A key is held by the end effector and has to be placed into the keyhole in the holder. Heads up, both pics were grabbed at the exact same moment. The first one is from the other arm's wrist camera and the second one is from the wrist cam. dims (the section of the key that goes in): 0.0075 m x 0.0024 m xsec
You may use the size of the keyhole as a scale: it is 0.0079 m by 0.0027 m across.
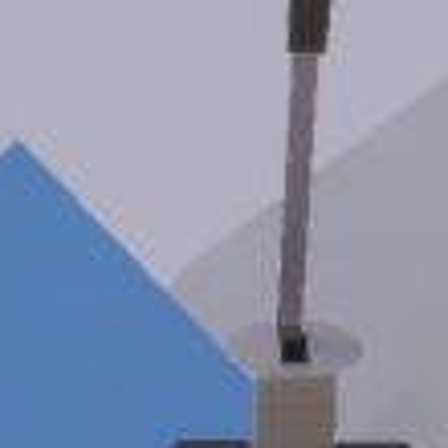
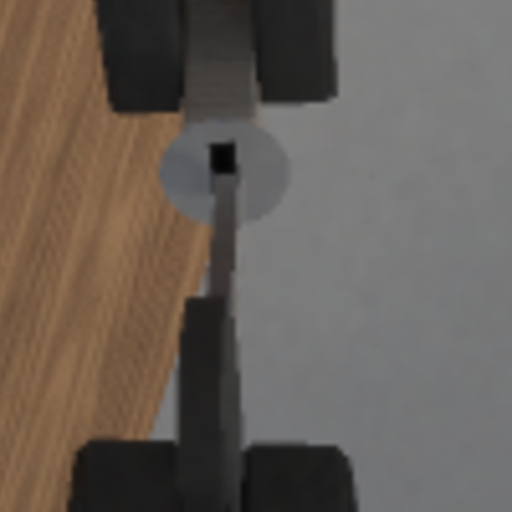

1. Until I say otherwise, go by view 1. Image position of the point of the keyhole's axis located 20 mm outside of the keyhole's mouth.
x=298, y=151
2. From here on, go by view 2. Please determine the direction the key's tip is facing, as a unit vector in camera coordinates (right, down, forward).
[0.07, -0.37, 0.93]
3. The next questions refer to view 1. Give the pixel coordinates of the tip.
x=287, y=333
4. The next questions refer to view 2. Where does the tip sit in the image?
x=231, y=191
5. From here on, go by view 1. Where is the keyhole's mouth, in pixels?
x=294, y=347
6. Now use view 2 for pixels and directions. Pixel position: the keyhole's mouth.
x=224, y=173
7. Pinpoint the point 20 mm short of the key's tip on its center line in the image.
x=224, y=301
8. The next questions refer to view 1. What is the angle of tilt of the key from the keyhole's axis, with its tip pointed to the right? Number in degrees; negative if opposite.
-2
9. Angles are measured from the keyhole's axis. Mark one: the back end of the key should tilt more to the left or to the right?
left
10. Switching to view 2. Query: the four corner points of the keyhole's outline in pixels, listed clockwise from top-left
x=208, y=143, x=234, y=141, x=240, y=203, x=214, y=205
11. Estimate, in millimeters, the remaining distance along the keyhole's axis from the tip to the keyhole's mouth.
1 mm
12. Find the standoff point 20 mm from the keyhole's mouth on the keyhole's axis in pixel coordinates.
x=224, y=297
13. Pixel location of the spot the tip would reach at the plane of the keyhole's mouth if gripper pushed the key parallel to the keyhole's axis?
x=231, y=187
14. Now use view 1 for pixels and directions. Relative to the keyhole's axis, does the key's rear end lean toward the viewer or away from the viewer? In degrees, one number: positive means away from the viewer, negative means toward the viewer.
-5
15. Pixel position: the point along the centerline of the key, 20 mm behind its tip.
x=299, y=145
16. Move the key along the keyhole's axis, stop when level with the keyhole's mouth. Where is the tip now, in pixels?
x=287, y=340
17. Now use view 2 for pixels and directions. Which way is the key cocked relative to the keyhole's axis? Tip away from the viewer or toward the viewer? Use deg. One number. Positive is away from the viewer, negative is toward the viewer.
+5
